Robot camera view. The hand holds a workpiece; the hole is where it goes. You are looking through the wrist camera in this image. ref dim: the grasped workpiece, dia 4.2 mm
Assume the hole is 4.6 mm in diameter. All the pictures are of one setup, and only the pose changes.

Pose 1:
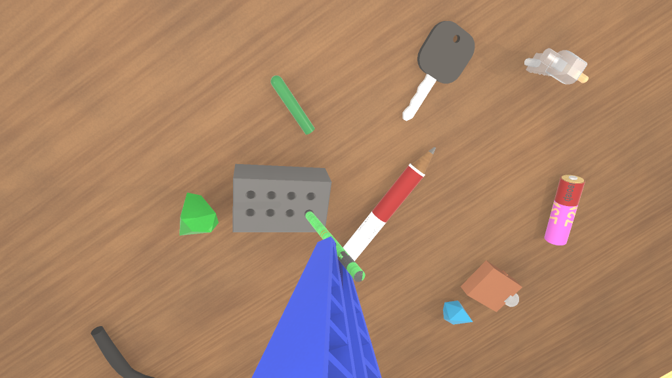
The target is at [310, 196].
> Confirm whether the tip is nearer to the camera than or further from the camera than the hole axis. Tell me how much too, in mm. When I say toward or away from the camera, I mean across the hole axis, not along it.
Further, 1.1 mm
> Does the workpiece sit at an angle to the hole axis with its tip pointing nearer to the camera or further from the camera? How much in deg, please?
Further, 5.8 deg
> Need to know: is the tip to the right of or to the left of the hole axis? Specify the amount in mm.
Left, 3.6 mm
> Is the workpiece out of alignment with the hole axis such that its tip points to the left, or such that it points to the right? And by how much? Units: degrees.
Left, 10.6 deg
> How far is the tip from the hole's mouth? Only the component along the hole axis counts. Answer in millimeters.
15.6 mm

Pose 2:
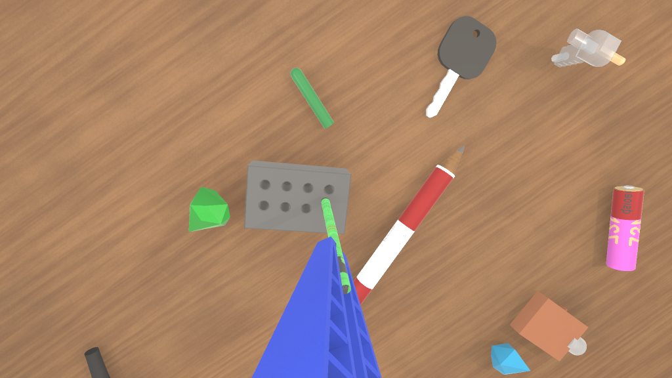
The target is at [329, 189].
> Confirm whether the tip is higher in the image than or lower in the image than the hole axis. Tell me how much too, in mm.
Lower, 5.2 mm
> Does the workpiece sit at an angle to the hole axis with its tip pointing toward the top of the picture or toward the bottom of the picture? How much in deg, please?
Up, 16.3 deg
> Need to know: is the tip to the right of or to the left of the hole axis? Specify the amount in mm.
Left, 2.1 mm
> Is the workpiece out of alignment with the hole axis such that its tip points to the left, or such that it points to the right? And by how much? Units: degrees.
Left, 1.5 deg
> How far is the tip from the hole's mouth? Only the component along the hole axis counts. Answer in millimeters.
Unclear from nearly end-on: roughly 0 to 5 mm. A look from the side would help.
